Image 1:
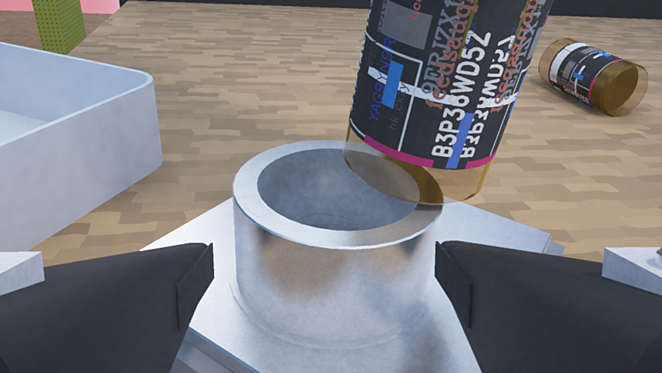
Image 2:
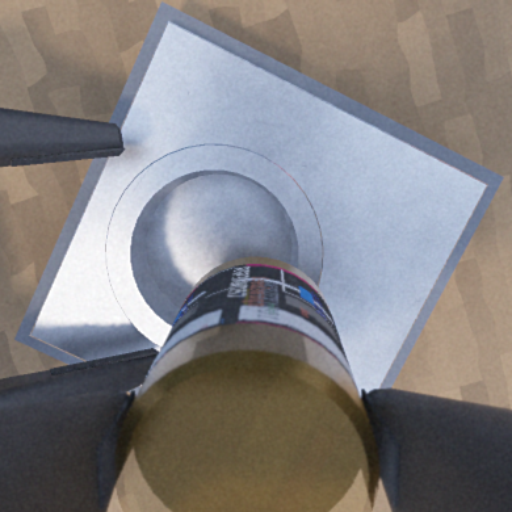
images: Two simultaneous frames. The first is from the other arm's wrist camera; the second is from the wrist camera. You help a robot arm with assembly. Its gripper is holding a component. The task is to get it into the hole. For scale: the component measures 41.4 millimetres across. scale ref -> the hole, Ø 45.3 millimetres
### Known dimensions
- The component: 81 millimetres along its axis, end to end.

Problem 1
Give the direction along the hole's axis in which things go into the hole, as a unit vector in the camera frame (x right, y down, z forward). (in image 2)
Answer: [-0.01, -0.17, 0.99]
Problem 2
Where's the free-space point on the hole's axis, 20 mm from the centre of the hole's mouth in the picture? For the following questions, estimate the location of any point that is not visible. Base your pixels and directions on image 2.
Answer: (210, 262)
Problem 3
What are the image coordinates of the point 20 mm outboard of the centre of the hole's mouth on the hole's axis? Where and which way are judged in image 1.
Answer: (343, 117)
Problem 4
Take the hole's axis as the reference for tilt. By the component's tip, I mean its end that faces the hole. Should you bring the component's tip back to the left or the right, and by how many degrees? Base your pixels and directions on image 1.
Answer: The right, 6°
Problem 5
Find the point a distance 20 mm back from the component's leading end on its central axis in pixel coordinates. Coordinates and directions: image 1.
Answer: (428, 105)
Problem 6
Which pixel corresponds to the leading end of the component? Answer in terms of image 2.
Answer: (255, 331)
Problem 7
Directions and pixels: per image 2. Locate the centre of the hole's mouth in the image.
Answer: (214, 256)
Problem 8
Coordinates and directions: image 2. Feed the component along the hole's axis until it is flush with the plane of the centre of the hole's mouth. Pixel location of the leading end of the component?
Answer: (255, 329)
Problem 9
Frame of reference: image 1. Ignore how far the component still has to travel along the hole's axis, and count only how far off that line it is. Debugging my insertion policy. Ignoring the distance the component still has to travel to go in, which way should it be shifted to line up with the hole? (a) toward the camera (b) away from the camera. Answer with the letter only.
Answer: a
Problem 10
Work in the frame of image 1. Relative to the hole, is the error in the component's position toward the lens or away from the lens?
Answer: Away from the lens
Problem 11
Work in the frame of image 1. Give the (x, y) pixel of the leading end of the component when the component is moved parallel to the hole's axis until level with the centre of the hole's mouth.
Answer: (410, 173)
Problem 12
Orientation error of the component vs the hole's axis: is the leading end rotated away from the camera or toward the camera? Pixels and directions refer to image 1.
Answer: Away
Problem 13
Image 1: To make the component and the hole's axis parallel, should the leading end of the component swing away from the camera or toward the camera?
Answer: Toward
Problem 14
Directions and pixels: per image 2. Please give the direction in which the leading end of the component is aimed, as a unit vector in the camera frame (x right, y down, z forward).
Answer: [0.02, -0.26, 0.97]
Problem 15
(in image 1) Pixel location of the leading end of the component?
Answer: (411, 167)
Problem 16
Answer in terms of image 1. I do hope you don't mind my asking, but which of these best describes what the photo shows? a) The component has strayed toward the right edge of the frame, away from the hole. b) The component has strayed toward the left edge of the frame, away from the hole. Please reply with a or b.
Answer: a
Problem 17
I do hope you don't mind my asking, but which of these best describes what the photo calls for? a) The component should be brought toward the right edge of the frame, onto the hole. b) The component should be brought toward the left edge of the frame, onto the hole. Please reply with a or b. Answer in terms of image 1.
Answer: b
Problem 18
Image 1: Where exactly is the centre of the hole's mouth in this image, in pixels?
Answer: (338, 183)
